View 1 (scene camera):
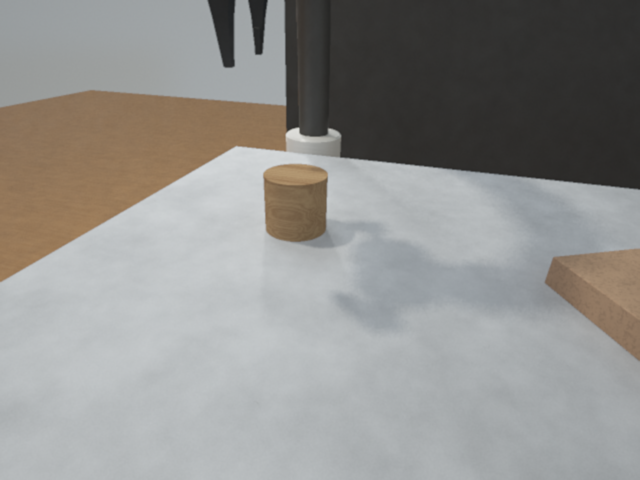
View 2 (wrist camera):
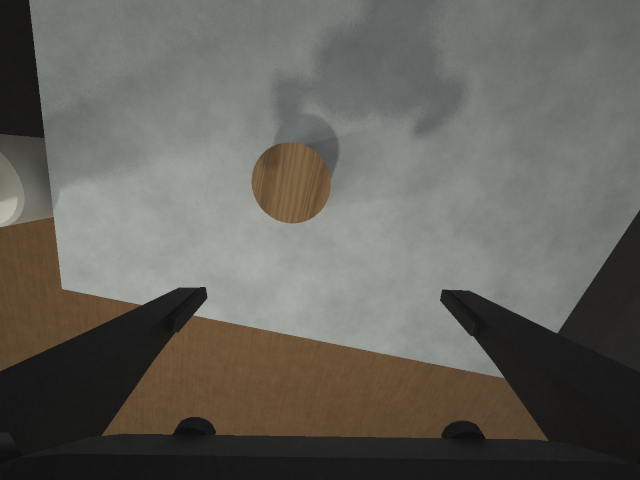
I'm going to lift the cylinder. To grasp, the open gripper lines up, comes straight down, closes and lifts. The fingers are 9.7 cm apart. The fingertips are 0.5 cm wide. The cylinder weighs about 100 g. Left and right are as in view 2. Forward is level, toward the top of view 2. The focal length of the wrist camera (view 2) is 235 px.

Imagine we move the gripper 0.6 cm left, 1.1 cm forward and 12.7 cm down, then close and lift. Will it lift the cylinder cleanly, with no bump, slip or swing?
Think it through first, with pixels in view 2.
Open fingertips: [263, 209] and [369, 210]
Their height above the table: 3.0 cm
Way in: clear.
The fingers overlap it by 2.7 cm from their tips.
They only catch its edge, so the first finger pushes it aside.
Answer: No.
